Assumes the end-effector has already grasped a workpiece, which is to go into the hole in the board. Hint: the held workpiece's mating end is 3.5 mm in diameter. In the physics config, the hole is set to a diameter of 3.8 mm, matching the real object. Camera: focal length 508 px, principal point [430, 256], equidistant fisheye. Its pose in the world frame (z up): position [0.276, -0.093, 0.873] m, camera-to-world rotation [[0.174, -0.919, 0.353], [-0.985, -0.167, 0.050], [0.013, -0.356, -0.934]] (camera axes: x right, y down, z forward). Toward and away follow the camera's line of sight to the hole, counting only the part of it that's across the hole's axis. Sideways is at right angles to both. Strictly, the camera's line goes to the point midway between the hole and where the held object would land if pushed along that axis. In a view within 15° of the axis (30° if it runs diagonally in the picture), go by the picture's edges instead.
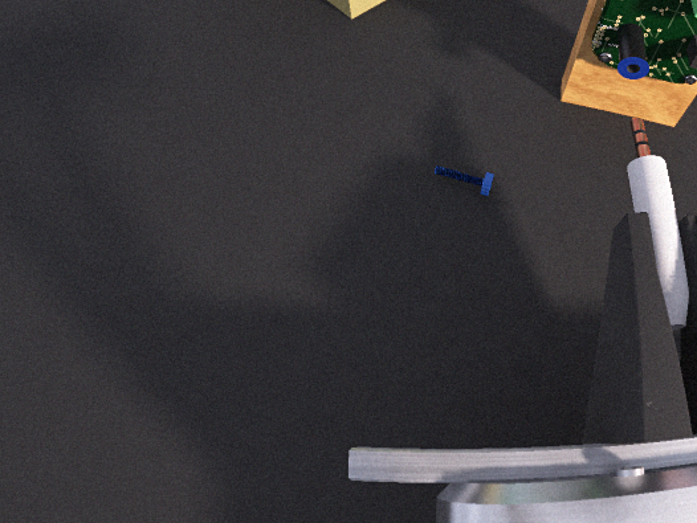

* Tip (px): [636, 120]
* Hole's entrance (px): [633, 68]
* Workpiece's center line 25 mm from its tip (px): [653, 205]
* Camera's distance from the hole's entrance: 14.8 cm
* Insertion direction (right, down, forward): [0.17, -0.92, 0.35]
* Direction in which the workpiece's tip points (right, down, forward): [0.01, -0.94, 0.35]
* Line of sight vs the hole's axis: 46.2°
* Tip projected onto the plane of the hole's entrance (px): [633, 70]

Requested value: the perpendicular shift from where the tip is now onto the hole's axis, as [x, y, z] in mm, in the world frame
[0.0, 0.2, 1.0]

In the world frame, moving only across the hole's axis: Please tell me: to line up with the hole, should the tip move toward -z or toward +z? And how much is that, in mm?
1.0 mm +z

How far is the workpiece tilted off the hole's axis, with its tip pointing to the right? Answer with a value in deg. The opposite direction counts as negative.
-8.6

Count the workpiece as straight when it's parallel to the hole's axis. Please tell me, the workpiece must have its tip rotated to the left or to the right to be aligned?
To the right.

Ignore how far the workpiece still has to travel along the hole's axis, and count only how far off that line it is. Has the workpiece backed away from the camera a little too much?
Yes

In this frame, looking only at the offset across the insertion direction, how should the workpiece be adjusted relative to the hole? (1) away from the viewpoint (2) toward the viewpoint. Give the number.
2

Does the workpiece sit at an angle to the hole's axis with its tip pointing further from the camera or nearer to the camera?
Nearer

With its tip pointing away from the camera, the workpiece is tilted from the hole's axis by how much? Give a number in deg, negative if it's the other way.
-3.9

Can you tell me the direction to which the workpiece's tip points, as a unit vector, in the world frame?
[0.99, 0.16, 0.01]
